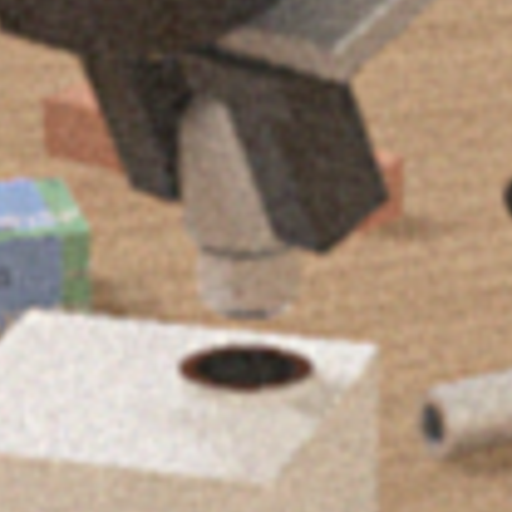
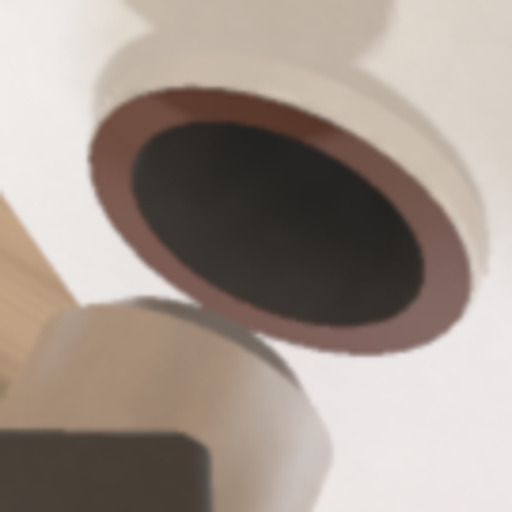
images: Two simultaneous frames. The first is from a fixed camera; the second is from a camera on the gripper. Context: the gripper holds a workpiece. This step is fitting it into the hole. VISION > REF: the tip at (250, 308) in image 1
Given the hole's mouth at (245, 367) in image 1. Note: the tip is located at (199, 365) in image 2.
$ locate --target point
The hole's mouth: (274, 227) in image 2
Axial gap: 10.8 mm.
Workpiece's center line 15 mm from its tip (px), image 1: (249, 222)
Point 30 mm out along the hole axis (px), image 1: (245, 196)
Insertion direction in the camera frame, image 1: [0.03, 0.89, 0.46]
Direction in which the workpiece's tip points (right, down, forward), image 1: [0.05, 0.89, 0.45]
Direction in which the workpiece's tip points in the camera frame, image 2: [0.41, -0.74, 0.54]
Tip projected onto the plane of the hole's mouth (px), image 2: (271, 216)
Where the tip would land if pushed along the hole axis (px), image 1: (250, 368)
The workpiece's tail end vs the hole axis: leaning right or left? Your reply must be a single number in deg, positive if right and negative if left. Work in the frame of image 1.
-1
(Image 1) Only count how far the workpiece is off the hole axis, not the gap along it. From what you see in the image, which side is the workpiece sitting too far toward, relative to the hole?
The right
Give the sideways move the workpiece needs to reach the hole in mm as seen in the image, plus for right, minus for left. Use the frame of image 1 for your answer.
-1 mm
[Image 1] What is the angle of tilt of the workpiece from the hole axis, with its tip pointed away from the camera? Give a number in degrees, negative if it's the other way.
0
